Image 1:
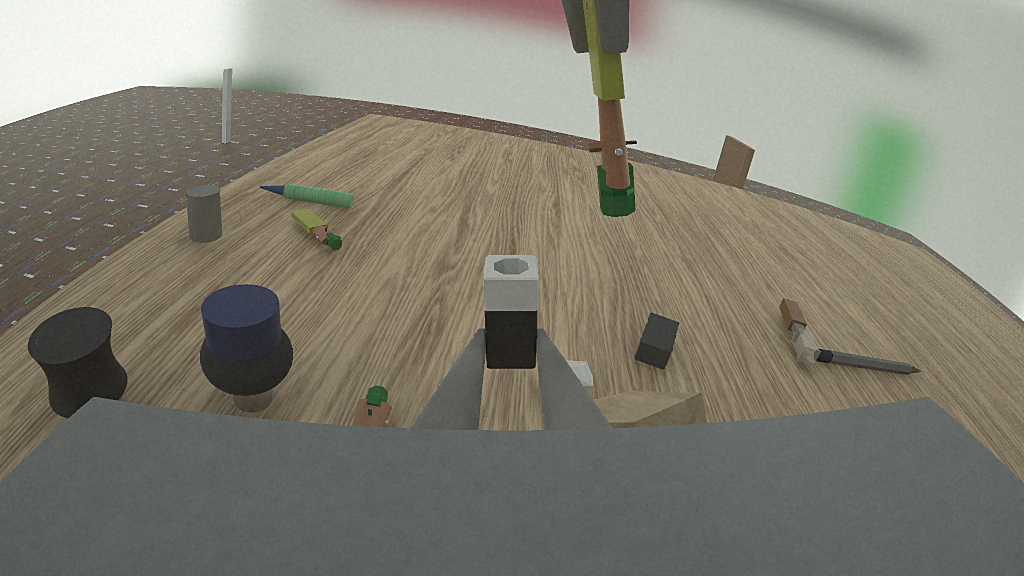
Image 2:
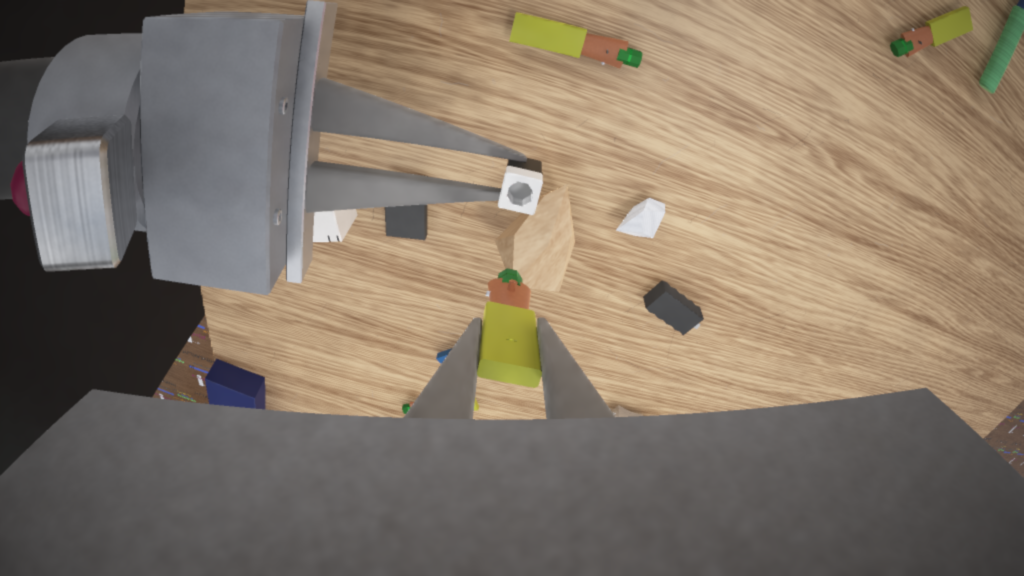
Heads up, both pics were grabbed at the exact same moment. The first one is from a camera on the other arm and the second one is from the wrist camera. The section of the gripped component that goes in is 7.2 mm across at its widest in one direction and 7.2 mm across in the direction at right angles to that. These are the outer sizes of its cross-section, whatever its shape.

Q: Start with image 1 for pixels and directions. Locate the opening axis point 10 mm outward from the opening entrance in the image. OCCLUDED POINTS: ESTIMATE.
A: (511, 223)
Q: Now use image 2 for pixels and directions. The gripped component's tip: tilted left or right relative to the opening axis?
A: left
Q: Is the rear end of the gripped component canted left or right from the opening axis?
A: right
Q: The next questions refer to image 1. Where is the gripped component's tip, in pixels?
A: (617, 210)
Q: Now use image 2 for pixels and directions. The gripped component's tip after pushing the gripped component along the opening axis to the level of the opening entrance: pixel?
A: (511, 262)
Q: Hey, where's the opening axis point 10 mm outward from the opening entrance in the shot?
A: (518, 205)
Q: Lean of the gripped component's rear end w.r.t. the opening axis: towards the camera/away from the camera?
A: towards
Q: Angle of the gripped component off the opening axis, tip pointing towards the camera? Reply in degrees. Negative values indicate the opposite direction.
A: -8
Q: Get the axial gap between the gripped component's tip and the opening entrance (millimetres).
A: 12 mm
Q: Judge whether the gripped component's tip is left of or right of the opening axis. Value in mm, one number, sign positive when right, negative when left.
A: 0
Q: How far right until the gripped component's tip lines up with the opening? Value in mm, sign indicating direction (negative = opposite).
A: 0
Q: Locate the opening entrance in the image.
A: (519, 194)
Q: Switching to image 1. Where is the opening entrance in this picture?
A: (511, 265)
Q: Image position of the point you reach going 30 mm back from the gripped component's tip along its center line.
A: (605, 69)
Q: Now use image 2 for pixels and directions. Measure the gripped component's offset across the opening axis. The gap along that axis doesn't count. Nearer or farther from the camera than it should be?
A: farther
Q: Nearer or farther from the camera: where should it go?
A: nearer
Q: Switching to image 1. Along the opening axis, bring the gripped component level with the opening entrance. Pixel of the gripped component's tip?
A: (613, 261)
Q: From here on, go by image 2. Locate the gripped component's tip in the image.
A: (509, 279)
